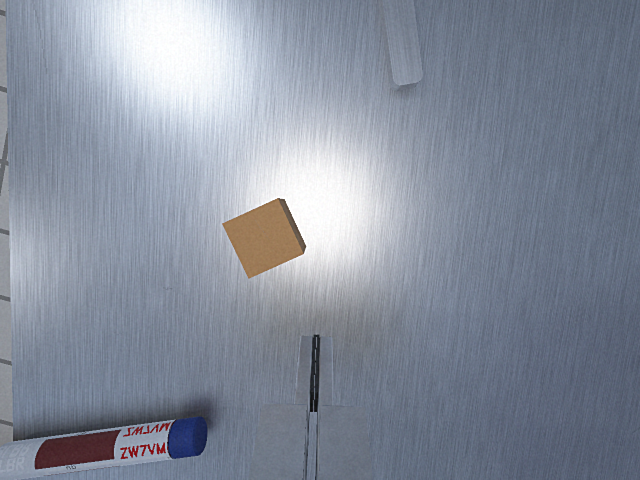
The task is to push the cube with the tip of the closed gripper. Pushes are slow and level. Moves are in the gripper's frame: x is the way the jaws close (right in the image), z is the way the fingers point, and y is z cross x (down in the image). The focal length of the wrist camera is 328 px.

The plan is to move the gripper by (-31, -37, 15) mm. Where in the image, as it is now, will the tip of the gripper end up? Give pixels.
(251, 257)

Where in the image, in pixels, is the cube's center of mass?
(268, 236)

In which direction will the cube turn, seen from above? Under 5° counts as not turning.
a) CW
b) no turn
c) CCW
a
